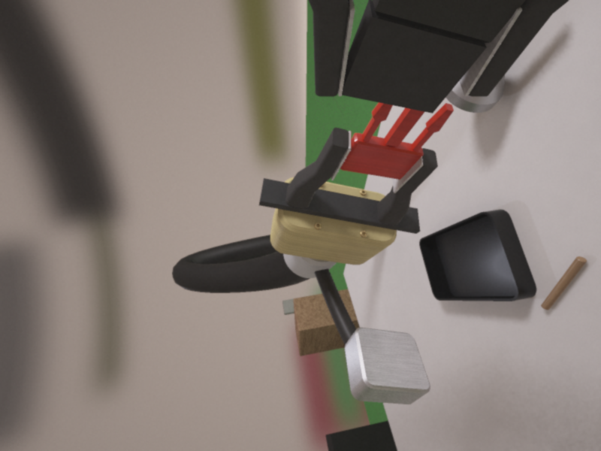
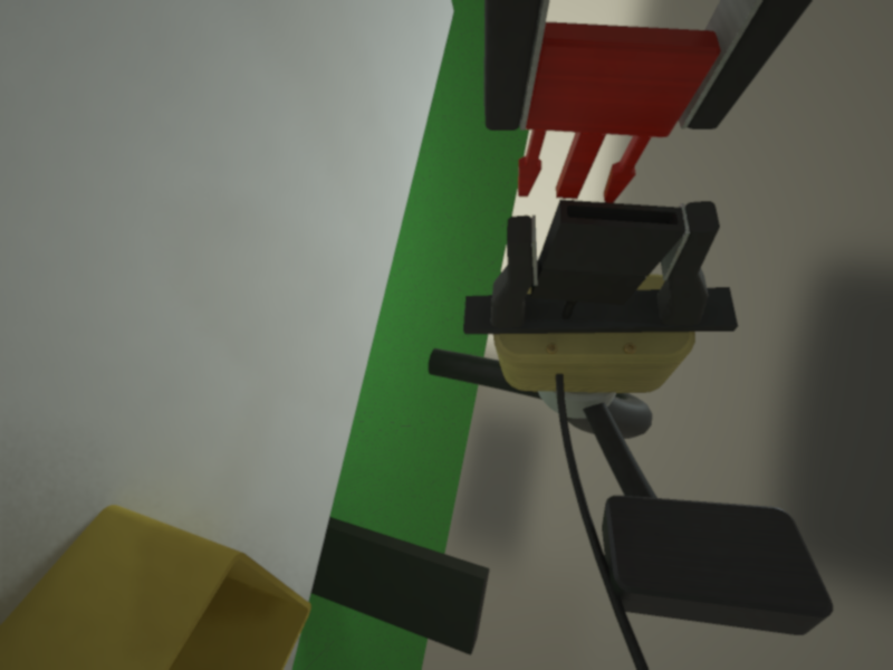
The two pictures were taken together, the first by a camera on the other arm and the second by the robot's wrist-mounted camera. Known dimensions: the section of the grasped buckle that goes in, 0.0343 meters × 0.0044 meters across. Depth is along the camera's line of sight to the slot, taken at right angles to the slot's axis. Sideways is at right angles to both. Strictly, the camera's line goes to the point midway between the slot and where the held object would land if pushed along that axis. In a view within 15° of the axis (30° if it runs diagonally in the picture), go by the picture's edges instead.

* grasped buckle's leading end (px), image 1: [421, 100]
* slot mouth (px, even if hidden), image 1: [386, 96]
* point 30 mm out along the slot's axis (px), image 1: [356, 147]
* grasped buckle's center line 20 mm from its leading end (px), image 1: [396, 134]
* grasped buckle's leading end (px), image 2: [565, 194]
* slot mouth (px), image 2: [622, 214]
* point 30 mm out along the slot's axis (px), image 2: [669, 135]
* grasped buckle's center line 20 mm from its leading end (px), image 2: [586, 143]
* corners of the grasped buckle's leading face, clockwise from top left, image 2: [517, 185], [613, 191], [614, 202], [517, 196]
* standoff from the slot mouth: 2.2 mm
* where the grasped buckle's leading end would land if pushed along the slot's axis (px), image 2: [564, 199]
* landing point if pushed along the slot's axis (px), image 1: [424, 96]
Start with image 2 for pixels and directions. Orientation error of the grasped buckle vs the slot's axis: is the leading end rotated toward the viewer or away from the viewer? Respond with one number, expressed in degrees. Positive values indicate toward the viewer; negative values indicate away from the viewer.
-0.9
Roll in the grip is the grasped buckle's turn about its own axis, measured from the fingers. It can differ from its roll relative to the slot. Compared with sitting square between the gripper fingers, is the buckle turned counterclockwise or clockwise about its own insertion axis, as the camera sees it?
Clockwise
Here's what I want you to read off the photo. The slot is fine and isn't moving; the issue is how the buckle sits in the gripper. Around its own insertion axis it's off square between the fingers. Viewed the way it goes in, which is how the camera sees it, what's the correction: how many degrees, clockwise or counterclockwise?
4.1 degrees counterclockwise
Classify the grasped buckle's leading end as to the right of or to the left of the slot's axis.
left
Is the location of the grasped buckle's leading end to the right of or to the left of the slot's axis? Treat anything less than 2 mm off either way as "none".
left
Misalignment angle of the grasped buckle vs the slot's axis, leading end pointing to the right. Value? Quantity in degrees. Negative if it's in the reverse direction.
-1.0
